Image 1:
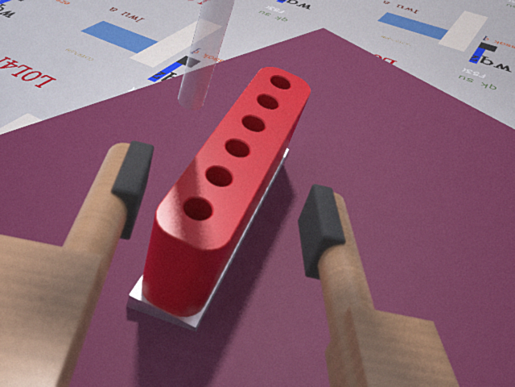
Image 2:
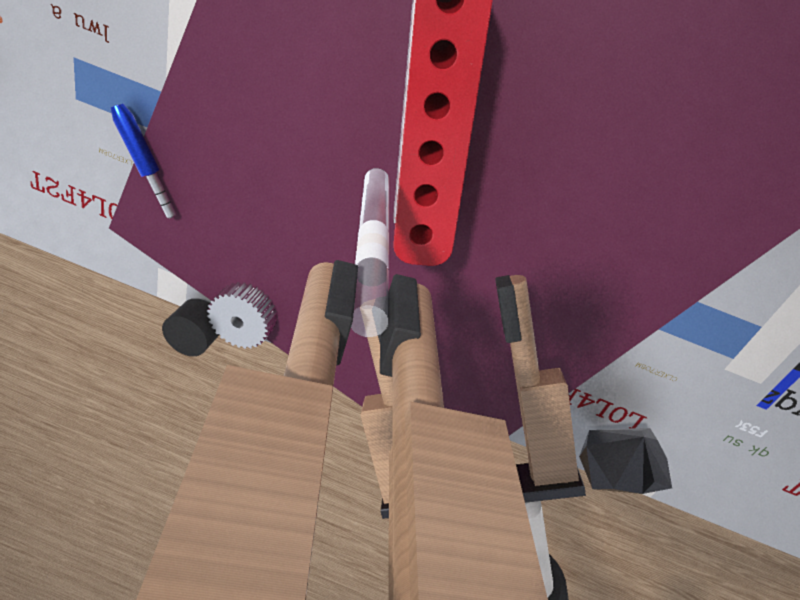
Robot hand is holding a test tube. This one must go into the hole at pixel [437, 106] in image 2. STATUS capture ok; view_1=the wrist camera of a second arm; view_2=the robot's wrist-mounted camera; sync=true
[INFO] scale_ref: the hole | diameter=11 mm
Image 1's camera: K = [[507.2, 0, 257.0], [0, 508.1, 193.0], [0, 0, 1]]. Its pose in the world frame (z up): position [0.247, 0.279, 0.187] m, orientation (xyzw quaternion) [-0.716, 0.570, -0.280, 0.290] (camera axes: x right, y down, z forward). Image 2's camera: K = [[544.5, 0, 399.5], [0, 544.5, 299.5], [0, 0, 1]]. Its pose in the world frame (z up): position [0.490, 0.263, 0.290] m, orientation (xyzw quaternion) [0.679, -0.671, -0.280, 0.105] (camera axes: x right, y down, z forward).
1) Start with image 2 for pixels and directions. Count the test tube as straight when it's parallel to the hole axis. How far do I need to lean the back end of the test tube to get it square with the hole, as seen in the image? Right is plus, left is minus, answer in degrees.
-2°
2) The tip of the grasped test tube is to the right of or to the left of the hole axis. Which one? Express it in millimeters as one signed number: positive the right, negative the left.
-24
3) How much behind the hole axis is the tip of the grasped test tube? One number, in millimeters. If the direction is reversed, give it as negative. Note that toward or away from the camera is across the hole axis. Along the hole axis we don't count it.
27
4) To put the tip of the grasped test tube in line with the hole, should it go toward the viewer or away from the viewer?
Toward
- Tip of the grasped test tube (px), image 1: [190, 102]
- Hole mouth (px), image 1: [253, 123]
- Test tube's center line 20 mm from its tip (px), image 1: [201, 61]
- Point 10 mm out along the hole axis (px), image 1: [259, 106]
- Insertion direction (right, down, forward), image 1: [-0.27, 0.66, 0.70]
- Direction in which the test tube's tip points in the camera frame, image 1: [-0.31, 0.64, 0.70]
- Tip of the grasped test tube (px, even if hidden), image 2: [376, 179]
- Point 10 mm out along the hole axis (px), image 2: [437, 112]
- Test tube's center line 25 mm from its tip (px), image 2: [375, 202]
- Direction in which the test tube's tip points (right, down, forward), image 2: [-0.01, -0.55, 0.84]
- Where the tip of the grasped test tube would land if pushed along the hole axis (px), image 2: [379, 165]
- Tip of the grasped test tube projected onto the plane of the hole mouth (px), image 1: [182, 135]
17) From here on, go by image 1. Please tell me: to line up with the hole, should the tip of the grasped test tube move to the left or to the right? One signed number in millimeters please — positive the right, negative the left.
28
